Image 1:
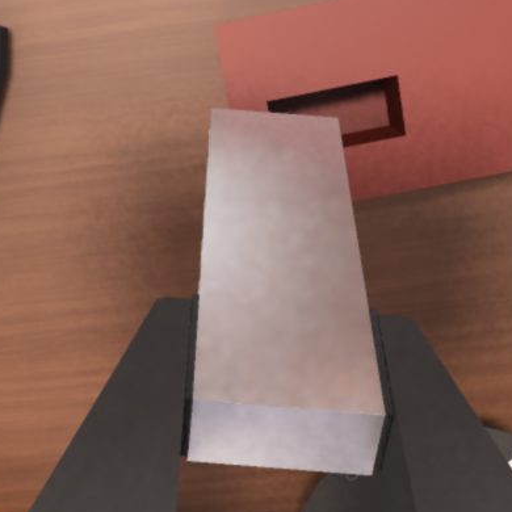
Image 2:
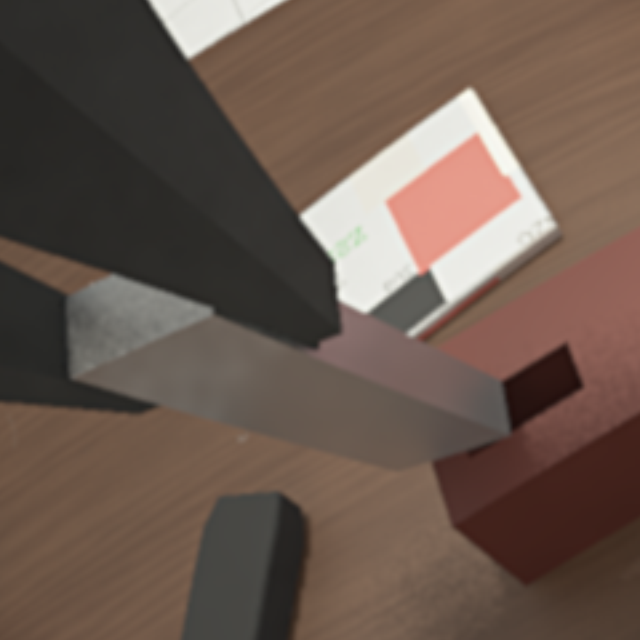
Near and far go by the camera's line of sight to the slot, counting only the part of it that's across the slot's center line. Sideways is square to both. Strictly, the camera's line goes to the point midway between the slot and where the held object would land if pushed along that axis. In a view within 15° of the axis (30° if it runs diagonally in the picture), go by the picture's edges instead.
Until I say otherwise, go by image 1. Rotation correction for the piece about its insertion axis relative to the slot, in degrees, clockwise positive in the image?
-16

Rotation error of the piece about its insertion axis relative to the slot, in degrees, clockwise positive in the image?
+16

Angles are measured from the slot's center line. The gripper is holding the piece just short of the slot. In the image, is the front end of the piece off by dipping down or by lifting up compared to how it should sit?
up

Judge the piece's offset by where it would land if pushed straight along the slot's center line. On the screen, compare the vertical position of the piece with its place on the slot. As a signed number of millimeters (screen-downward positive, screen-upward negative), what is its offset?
+2.6 mm

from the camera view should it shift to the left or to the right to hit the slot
to the right
